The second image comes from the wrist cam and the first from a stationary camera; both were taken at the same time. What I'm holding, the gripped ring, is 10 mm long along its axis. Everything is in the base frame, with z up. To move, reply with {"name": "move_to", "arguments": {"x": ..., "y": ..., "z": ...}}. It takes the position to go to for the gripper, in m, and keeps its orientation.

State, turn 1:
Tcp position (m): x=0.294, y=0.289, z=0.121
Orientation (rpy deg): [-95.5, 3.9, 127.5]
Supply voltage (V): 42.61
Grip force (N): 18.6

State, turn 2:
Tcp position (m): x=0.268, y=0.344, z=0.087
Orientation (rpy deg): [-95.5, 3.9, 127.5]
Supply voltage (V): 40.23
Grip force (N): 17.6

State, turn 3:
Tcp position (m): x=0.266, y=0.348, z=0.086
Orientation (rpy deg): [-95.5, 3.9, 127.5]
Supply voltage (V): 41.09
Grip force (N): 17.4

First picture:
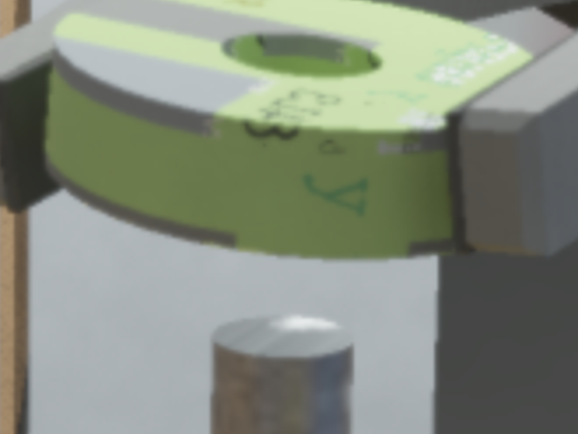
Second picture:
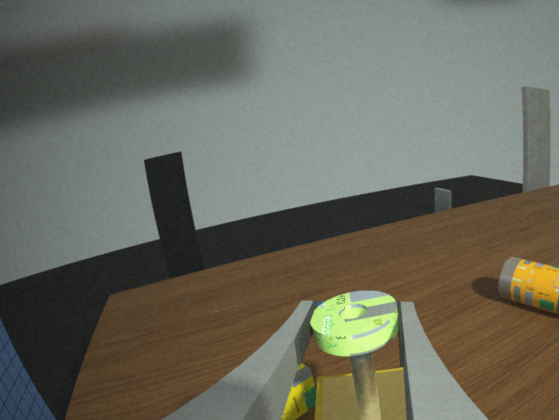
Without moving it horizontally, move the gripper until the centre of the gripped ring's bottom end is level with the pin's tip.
{"name": "move_to", "arguments": {"x": 0.266, "y": 0.348, "z": 0.074}}

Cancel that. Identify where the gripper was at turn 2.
x=0.268, y=0.344, z=0.087
